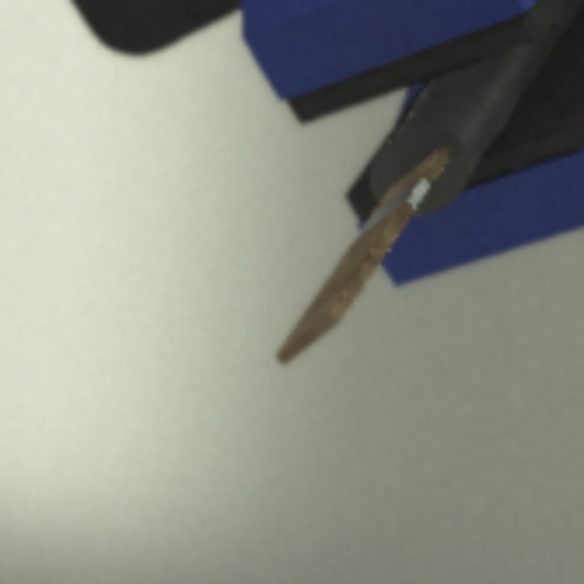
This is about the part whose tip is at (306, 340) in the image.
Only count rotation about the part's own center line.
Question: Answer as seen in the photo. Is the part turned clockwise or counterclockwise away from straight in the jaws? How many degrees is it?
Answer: counterclockwise, 16.7°
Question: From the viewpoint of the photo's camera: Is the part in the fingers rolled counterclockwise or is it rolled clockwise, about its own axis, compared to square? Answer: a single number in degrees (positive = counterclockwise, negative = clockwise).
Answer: 16.7
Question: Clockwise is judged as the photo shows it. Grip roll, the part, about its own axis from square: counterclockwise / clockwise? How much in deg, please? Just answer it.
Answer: counterclockwise, 16.7°
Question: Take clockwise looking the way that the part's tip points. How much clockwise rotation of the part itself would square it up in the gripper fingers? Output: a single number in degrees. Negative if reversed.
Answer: -16.7
